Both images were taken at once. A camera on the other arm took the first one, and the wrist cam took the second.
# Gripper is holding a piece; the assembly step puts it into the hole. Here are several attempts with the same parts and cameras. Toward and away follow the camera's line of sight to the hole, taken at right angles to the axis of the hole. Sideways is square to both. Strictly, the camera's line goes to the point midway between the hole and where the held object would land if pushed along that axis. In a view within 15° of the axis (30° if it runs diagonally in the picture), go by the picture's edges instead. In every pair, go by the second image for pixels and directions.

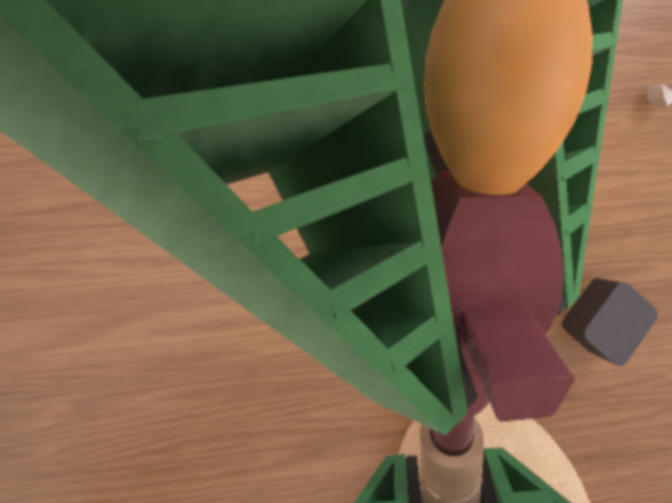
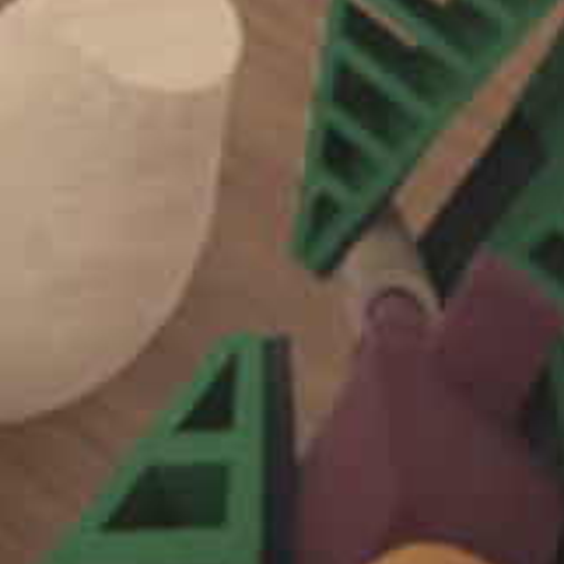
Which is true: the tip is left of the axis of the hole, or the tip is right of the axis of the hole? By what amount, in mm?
Left, 0.1 mm
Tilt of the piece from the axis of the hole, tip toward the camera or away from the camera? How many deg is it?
Away, 3 degrees
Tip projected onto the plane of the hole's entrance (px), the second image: (395, 321)

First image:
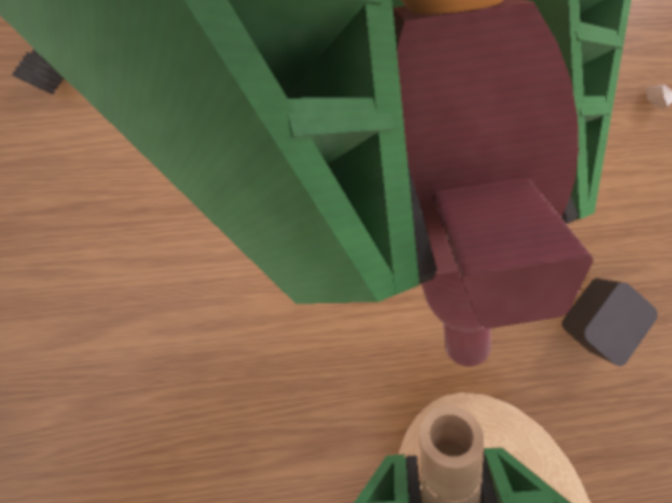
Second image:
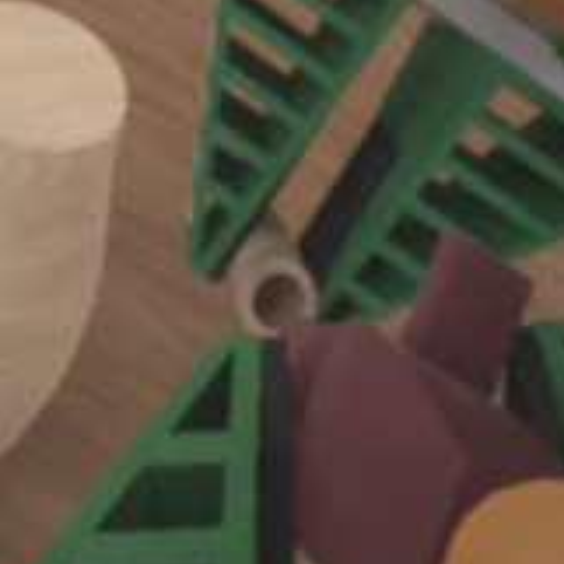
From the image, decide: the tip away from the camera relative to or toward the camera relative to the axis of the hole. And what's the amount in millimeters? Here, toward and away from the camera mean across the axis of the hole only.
Toward, 1.9 mm
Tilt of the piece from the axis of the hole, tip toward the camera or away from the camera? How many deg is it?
0 degrees
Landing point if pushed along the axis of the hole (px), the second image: (275, 283)
